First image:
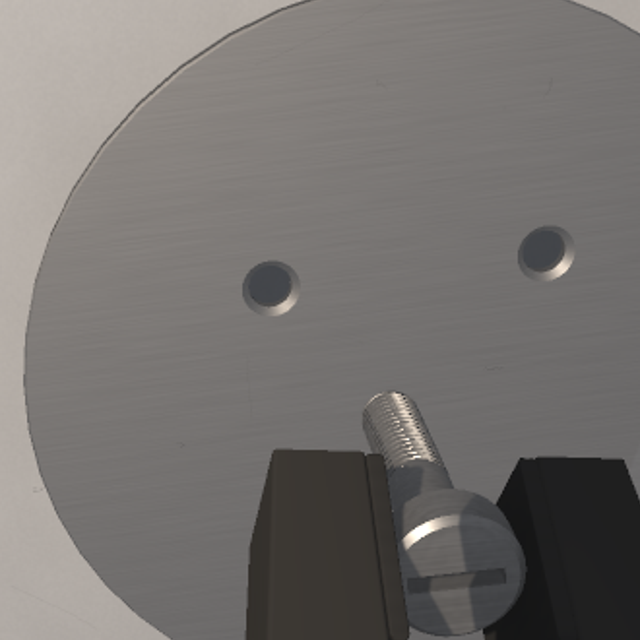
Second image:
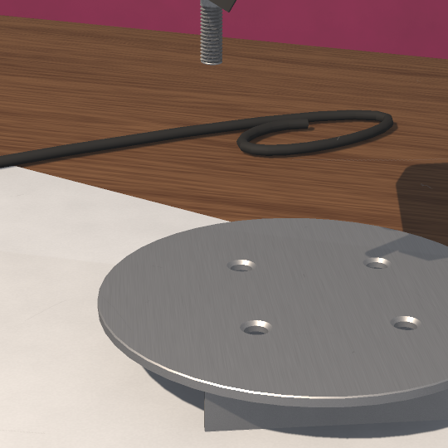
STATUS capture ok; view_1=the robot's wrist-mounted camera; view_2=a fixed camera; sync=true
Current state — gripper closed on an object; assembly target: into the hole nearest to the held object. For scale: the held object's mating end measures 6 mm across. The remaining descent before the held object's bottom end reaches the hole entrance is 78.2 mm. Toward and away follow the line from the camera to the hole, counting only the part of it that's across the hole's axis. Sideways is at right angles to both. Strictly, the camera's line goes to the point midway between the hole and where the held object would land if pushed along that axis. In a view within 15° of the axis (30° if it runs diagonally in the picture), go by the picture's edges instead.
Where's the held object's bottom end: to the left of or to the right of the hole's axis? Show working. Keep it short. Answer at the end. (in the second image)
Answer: Tip at [211, 62], hole at [256, 327]
Gap along the axis ≈ 78.2 mm
Pushed straight in, it lands at [210, 323]
Its miss has a component of 46.1 px left
Scale that way ≈ 3.42 px/mm
Offset = 46.1 / 3.42 = 13.5 mm
So: Left
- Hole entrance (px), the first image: [271, 288]
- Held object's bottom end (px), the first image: [389, 416]
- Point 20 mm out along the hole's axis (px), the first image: [287, 333]
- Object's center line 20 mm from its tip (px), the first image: [428, 512]
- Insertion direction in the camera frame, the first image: [-0.07, -0.40, 0.91]
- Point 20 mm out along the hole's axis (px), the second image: [257, 265]
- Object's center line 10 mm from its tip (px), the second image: [211, 24]
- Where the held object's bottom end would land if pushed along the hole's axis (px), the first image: [286, 208]
